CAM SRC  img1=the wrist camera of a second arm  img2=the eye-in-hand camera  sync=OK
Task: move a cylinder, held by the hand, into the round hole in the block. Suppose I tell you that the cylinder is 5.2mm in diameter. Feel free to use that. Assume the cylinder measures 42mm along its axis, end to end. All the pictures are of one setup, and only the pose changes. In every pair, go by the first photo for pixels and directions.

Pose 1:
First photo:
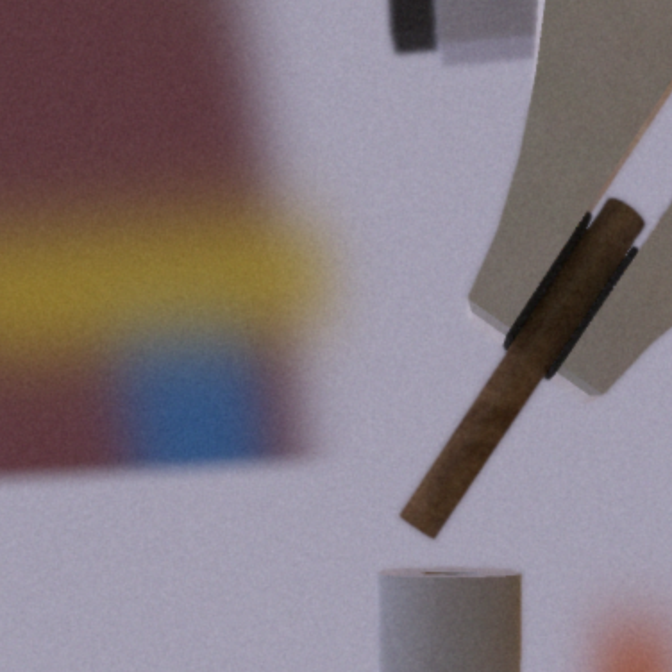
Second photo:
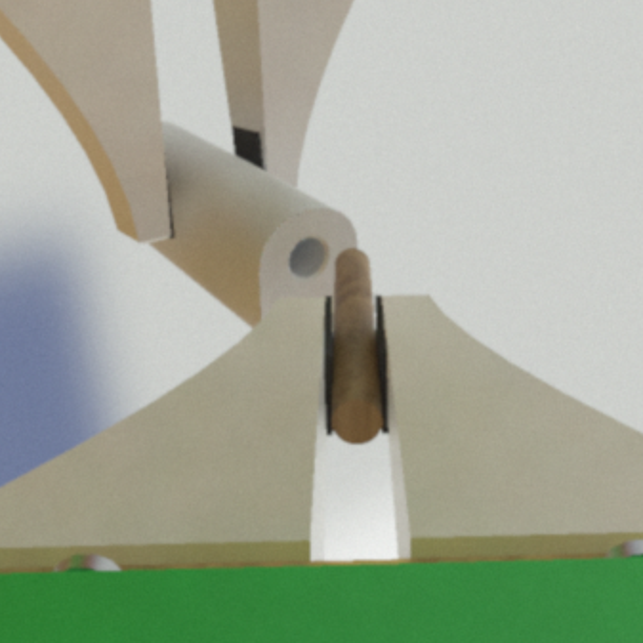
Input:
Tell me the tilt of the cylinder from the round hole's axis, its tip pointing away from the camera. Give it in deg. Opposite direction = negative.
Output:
4

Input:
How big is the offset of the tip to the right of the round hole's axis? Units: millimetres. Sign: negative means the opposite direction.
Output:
-4.1

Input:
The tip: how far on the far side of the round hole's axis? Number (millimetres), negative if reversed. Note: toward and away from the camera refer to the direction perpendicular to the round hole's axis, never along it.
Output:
0.1

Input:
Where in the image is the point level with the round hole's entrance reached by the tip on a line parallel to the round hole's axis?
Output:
(416, 573)

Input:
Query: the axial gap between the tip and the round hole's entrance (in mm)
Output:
5.3 mm

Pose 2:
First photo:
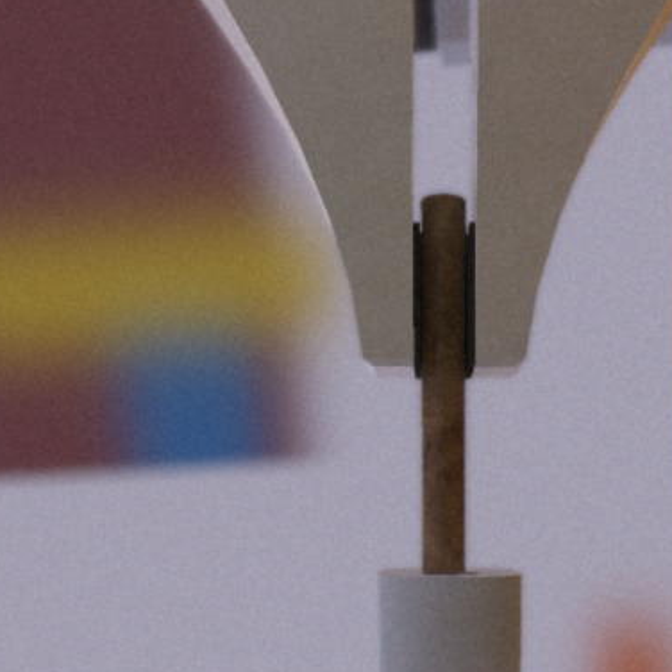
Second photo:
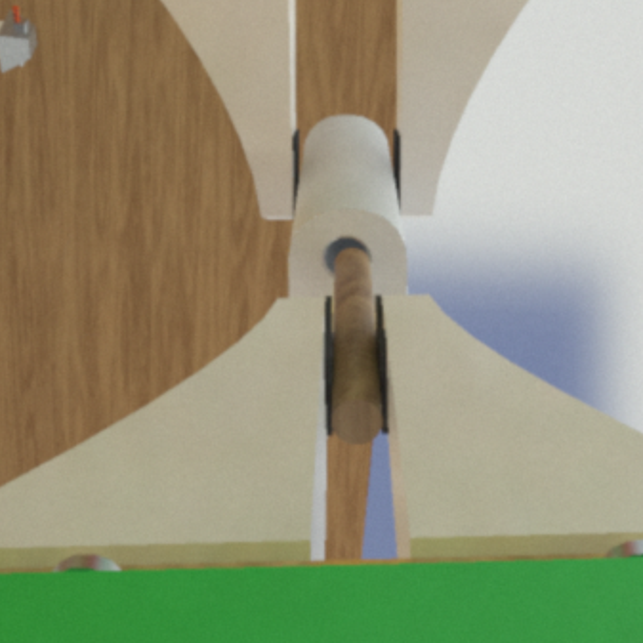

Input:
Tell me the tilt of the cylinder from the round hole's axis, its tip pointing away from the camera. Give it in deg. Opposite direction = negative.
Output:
0

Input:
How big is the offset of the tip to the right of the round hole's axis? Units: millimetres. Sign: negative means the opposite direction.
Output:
-0.9

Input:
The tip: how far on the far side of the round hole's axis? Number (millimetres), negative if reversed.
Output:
0.9

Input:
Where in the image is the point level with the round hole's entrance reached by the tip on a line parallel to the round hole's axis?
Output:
(443, 572)

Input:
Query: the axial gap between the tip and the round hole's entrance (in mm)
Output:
0.2 mm

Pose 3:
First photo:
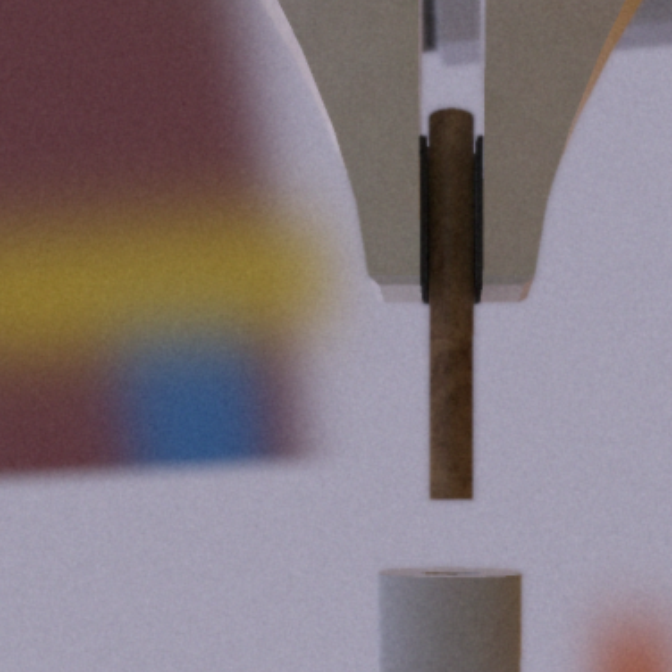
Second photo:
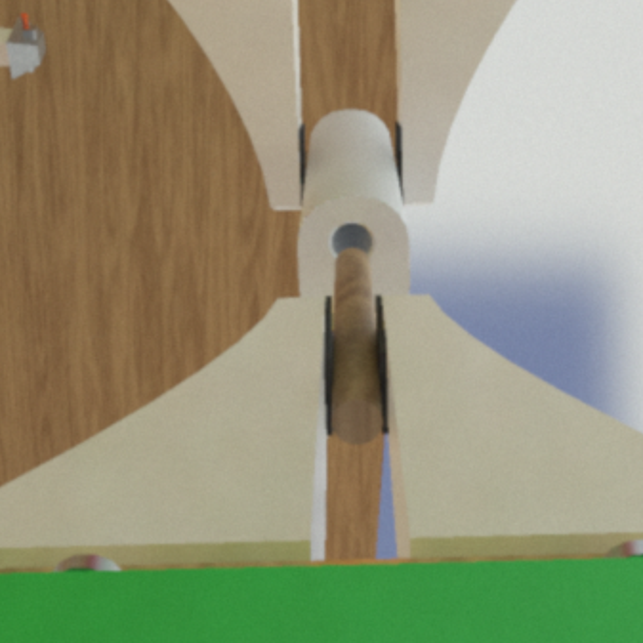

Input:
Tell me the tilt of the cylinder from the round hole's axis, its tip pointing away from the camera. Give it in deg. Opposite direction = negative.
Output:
0

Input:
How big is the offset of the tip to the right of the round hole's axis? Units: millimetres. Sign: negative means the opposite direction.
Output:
0.0

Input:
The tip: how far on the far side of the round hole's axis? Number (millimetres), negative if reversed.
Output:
0.0

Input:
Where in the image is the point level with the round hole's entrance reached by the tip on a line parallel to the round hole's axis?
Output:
(451, 573)

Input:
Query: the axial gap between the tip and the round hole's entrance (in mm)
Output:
8.5 mm

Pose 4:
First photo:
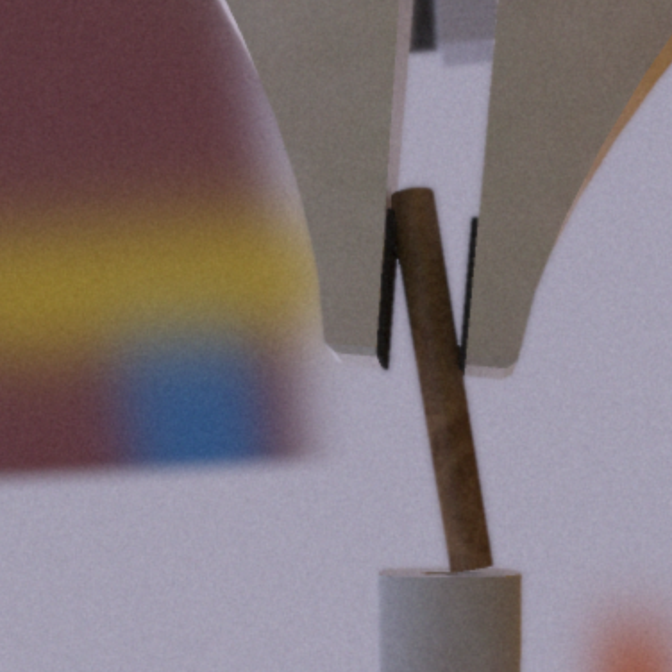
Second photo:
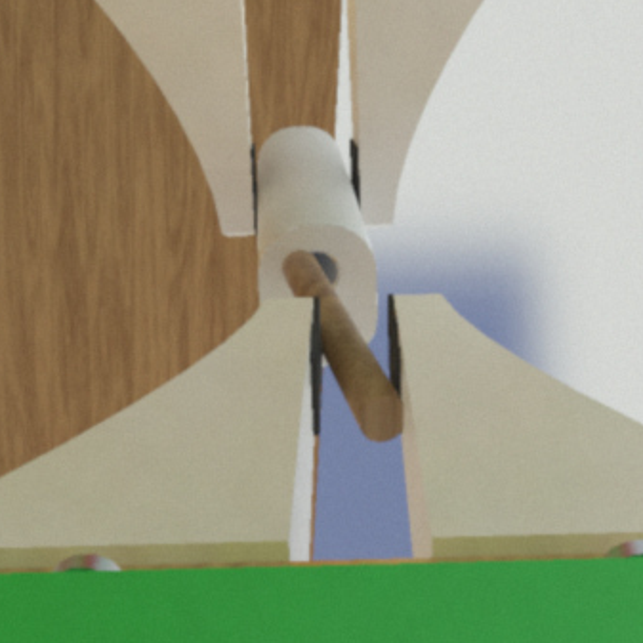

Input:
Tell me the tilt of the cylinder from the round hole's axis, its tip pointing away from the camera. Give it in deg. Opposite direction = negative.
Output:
0

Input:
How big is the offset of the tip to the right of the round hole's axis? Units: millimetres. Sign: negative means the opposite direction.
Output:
2.4

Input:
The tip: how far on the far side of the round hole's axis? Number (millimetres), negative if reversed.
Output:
-1.4

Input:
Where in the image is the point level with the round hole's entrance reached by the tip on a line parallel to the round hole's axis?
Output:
(472, 573)

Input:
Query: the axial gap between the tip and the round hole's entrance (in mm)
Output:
0.6 mm
